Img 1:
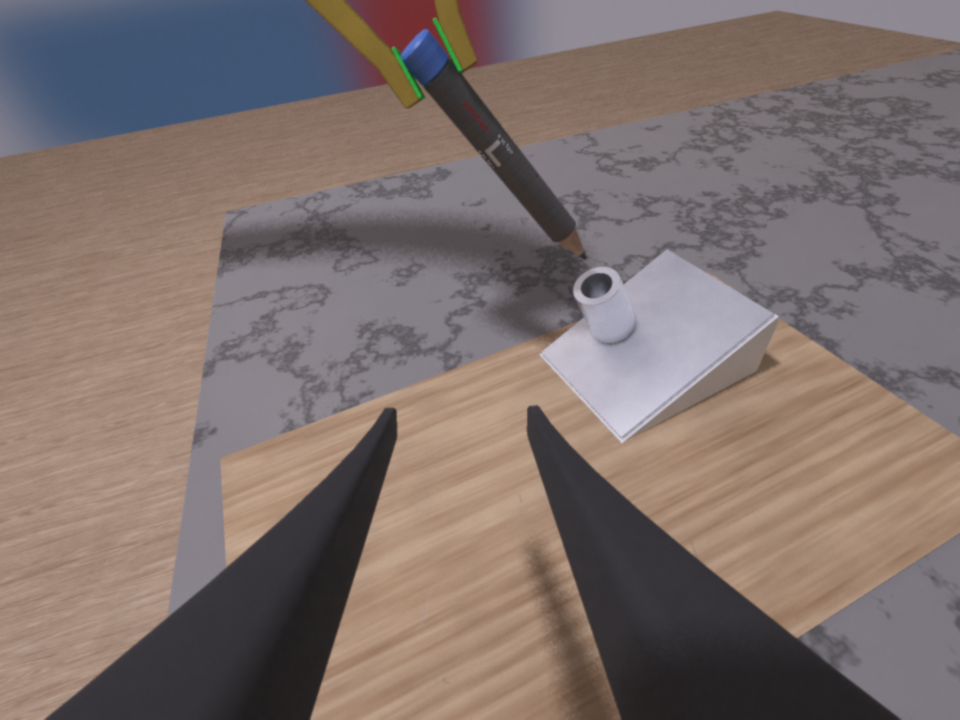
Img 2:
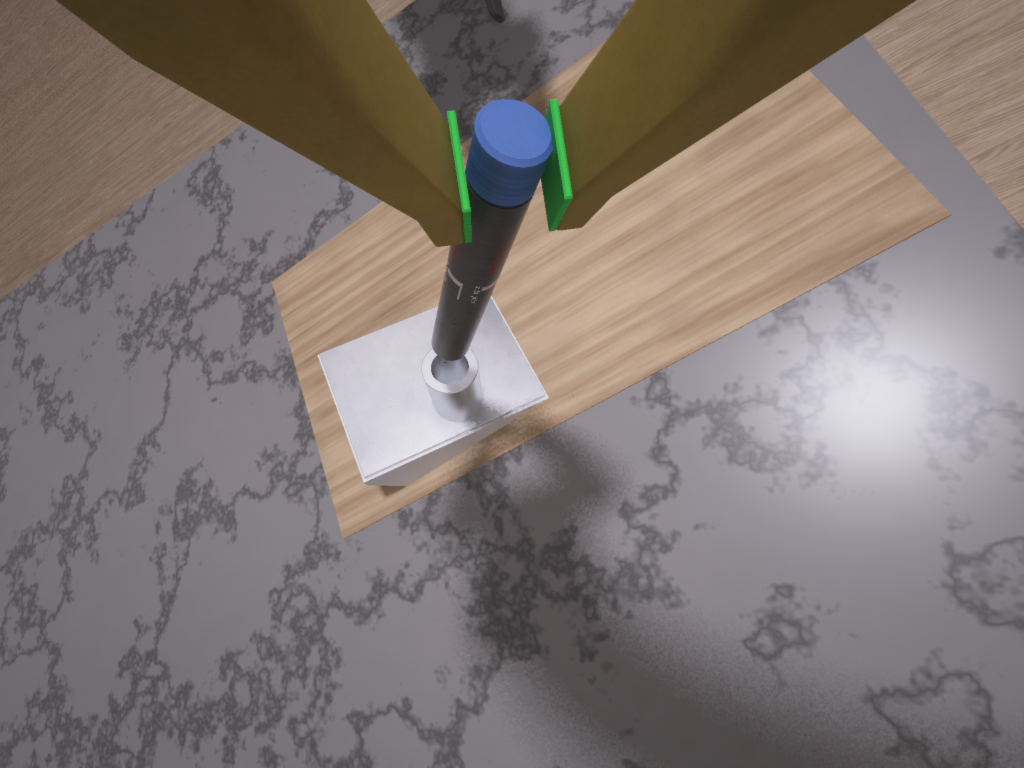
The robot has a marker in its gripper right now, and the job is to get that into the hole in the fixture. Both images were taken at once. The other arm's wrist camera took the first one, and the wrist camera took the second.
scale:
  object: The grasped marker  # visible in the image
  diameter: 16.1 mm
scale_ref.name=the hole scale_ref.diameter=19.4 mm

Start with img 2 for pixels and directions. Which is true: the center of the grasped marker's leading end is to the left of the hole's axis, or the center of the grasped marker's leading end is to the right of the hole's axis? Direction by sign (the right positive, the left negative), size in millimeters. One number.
-1.6
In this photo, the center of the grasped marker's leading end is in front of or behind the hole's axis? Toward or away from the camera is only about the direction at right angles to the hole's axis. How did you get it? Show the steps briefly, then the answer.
Img 2: leading end at [444, 361], hole at [449, 367]
Img 1: leading end at [585, 258], hole at [596, 285]
Let g be the gap along the axis, d the offset away from img 2's camera, and s the offset to the right in img 2
s ≈ -1.6 mm
In img 2 it looks 3.1 mm out along the axis: 0.45 g + 0.89 d + 0.01 s = 3.1
In img 1 it looks 16.7 mm out along the axis: 0.67 g - 0.73 d - 0.16 s = 16.7
Solving: g = 18.3 mm, d = -5.7 mm
Final answer: In front
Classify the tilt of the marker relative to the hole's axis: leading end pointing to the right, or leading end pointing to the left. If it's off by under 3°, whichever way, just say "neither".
Left
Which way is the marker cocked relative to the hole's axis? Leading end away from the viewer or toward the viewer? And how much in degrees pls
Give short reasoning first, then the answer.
Leading end at [444, 361]
50 mm back along its center line: [458, 317]
If it were straight, that would be at [428, 301]
The difference has a component of 21.0 px toward the viewer
At about 2.28 px/mm, that's 21.0 / 2.28 = 9.2 mm
Its tail end leans asin(9.2 / 50) = 11° that way, so its leading end points away from the viewer
Final answer: 11° away
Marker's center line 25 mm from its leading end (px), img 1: [562, 229]
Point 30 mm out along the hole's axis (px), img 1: [582, 252]
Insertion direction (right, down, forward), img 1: [0.44, 0.50, 0.75]
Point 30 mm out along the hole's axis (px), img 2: [442, 337]
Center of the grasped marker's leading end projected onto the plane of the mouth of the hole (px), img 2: [449, 377]
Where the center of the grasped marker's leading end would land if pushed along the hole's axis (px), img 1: [593, 278]
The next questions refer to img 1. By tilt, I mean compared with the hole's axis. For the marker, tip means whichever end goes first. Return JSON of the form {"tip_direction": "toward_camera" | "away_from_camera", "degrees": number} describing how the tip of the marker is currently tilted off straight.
{"tip_direction": "toward_camera", "degrees": 8}
